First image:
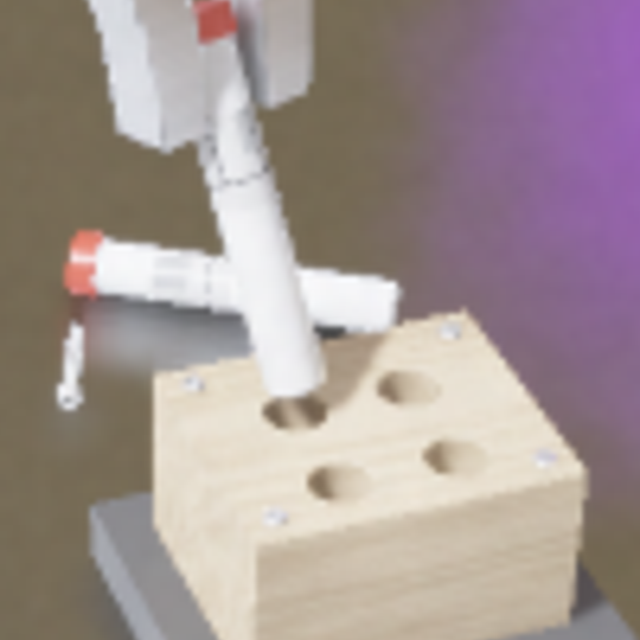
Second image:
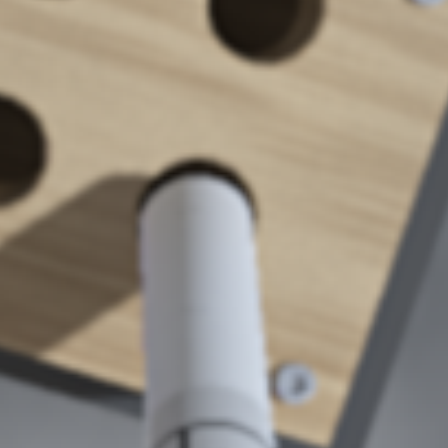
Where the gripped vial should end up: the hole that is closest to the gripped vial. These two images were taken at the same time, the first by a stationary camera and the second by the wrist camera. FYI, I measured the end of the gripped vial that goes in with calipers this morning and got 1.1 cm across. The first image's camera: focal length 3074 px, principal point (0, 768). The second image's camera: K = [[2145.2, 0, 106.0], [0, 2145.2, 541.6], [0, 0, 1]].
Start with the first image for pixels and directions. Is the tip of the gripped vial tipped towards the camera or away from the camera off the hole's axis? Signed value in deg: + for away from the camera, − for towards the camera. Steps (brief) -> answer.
If it were straight, the gripped vial would be seen about 54° from end-on
It's seen about 76° from end-on
Its tail end leans 76 - 54 = 22° away from the camera, so its tip points towards the camera
Answer: -22

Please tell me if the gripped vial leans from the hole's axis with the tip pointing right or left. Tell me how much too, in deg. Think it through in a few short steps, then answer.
Tip at (298, 387)
50 mm back along its center line: (222, 117)
If it were straight, that would be at (308, 144)
The difference has a component of 88.2 px left
At about 5.87 px/mm, that's 88.2 / 5.87 = 15.0 mm
Its tail end leans asin(15.0 / 50) = 17° that way, so its tip points right
Answer: right, 17°
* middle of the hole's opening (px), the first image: (295, 411)
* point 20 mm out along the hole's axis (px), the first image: (299, 318)
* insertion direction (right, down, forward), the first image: [0.03, 0.74, 0.68]
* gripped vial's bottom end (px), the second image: (195, 220)
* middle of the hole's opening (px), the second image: (196, 217)
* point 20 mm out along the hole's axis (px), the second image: (202, 239)
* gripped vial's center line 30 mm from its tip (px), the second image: (207, 406)
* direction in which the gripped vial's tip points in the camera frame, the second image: [0.00, -0.66, 0.75]
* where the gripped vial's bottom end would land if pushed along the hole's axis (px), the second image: (194, 214)
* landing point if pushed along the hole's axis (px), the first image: (297, 411)

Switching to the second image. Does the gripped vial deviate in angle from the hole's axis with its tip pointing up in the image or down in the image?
up

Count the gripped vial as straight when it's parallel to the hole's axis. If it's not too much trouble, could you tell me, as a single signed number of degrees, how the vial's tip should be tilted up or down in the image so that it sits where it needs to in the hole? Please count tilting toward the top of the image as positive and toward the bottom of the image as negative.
-27°
